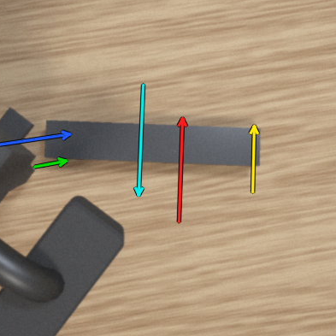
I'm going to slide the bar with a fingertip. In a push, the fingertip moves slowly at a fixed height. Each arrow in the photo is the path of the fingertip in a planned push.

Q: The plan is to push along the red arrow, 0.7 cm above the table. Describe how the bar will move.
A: It slides, and turns counterclockwise by about 30° (seen from above).
